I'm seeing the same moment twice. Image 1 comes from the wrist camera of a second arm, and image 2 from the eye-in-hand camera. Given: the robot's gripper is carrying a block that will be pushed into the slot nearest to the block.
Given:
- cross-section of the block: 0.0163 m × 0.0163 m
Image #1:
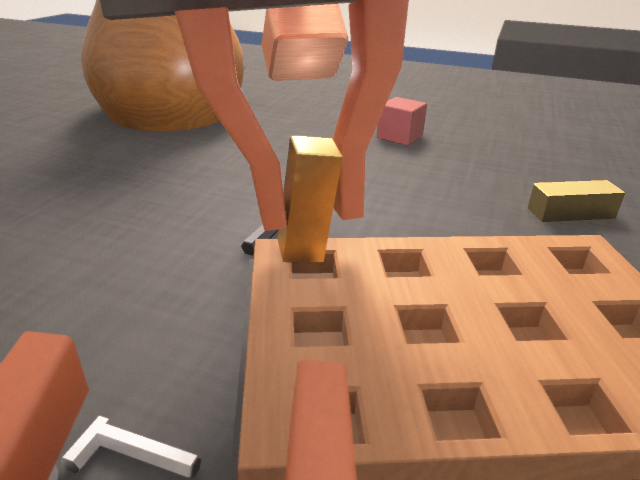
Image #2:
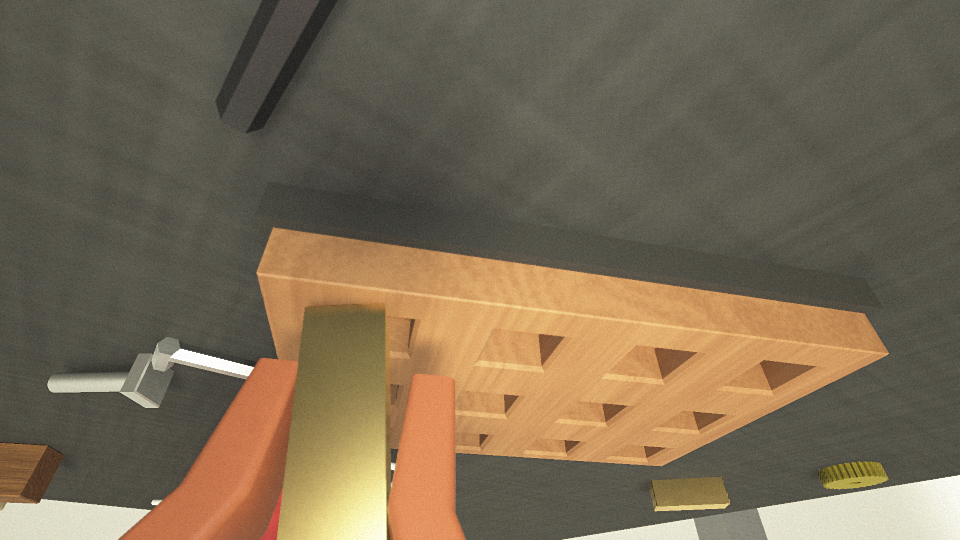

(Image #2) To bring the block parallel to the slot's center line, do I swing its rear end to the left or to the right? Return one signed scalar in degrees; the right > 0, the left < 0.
-7
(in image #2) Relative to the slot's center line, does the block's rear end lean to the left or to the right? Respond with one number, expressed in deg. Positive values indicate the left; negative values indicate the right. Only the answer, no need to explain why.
-7
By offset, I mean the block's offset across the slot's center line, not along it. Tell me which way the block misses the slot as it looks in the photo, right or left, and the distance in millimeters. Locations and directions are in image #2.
Left, 5.7 millimeters
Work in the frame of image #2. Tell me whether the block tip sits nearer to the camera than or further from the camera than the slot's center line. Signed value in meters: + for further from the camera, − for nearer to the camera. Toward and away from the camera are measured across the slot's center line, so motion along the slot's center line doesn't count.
-0.0069
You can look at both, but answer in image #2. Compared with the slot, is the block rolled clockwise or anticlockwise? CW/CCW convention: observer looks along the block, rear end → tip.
Anticlockwise
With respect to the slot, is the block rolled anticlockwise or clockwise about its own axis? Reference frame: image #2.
Anticlockwise
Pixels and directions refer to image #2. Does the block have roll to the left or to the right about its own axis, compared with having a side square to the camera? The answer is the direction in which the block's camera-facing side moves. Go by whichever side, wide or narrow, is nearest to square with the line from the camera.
Left
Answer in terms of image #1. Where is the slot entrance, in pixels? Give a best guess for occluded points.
(313, 263)
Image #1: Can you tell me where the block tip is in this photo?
(299, 251)
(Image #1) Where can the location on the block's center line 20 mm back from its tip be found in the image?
(306, 208)
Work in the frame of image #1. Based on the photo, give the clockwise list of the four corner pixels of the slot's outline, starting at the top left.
(291, 252), (333, 251), (338, 276), (292, 277)
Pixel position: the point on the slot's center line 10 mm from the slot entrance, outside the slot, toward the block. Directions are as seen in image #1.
(314, 242)
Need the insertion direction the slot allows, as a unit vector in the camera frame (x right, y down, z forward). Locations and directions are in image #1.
[-0.03, 0.85, 0.52]
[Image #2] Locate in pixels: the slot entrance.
(373, 336)
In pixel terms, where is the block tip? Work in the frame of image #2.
(350, 322)
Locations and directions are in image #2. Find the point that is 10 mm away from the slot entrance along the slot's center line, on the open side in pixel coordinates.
(367, 375)
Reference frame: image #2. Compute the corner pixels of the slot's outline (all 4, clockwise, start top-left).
(335, 312), (415, 321), (406, 356), (336, 349)
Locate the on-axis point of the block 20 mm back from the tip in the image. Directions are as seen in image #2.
(346, 410)
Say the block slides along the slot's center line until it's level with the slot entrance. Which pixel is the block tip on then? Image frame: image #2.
(351, 318)
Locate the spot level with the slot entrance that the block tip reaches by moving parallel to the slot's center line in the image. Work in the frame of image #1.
(299, 254)
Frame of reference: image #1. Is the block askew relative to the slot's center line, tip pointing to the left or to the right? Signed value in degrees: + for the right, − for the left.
-7
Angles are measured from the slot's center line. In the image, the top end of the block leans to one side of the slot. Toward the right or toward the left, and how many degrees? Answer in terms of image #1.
Toward the right, 7°
